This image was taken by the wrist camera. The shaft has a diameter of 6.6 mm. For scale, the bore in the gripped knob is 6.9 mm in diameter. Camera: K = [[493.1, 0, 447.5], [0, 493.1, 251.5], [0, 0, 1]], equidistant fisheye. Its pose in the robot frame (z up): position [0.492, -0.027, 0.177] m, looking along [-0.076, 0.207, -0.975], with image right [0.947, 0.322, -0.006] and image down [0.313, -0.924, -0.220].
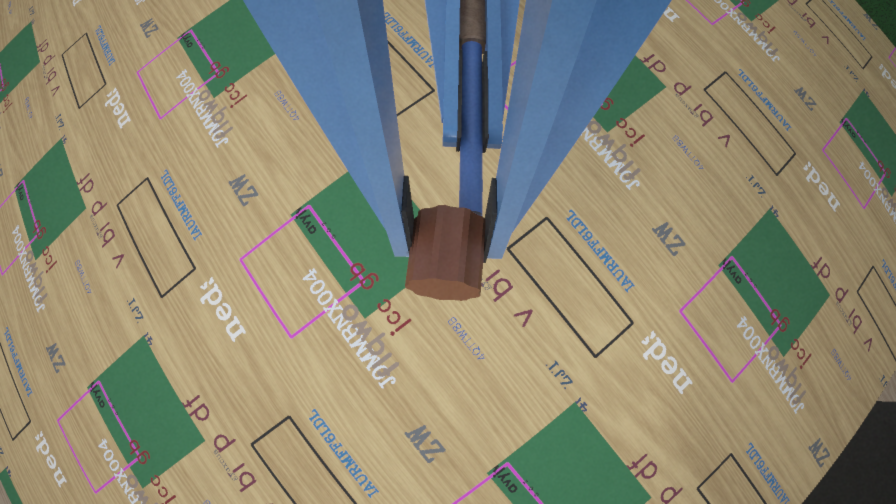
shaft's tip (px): (470, 214)
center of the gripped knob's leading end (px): (450, 220)
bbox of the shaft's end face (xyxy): [458, 210, 482, 218]
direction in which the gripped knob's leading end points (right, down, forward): [0.10, -0.93, 0.35]
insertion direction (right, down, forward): [0.02, -0.96, 0.27]
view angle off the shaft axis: 70.2 deg
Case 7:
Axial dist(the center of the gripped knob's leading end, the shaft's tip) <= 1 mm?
no
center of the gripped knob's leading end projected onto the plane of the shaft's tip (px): (451, 205)
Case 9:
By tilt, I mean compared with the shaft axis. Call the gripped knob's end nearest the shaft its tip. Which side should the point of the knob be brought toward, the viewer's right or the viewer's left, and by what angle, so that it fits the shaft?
The viewer's left, 4.3°
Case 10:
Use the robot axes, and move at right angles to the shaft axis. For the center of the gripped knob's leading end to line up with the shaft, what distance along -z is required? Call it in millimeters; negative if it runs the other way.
6.8
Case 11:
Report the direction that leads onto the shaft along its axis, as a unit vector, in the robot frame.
[-0.30, 0.95, -0.05]
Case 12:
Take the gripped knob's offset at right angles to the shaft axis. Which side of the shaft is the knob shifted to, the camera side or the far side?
The camera side, 6.8 mm.
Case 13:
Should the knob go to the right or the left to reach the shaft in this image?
The right
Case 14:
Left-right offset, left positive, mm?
5.3 mm
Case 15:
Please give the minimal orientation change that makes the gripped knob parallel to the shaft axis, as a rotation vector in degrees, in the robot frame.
[5, 2, 4]
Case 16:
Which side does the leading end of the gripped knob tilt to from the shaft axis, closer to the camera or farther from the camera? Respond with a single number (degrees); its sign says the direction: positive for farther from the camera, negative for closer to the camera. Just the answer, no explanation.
5.1
